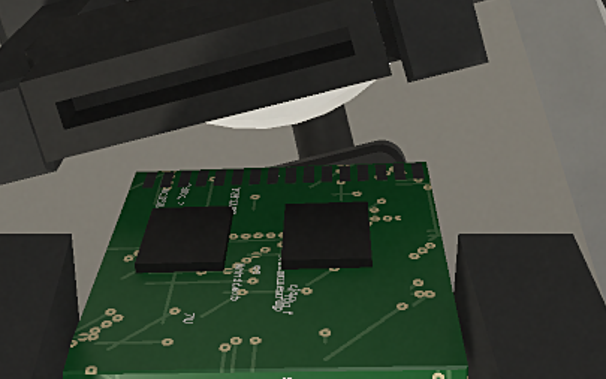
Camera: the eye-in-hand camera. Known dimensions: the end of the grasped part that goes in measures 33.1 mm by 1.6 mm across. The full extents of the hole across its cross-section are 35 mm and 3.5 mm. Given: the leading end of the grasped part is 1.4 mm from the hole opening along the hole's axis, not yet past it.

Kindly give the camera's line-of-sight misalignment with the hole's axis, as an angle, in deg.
20

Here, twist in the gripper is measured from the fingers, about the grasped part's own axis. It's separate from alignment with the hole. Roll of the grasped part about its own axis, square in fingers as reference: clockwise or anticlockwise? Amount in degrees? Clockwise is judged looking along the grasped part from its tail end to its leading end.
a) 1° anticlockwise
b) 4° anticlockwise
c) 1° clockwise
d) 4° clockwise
b

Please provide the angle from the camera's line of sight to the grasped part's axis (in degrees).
29

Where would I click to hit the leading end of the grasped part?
x=279, y=172

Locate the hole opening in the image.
x=202, y=79

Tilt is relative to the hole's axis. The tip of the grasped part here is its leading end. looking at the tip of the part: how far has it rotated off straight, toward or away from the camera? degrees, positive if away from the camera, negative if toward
-4°

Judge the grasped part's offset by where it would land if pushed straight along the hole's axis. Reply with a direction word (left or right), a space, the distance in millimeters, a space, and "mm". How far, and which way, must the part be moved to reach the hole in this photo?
left 10.5 mm

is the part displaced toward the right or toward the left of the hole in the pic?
toward the right

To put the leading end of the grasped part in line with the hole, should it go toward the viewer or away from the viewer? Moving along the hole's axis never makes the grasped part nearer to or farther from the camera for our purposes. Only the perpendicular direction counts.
toward

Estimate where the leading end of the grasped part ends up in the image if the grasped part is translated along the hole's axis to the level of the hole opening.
x=279, y=167

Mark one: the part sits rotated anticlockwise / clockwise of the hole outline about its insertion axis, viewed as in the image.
clockwise

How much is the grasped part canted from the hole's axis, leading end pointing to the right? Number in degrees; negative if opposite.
0
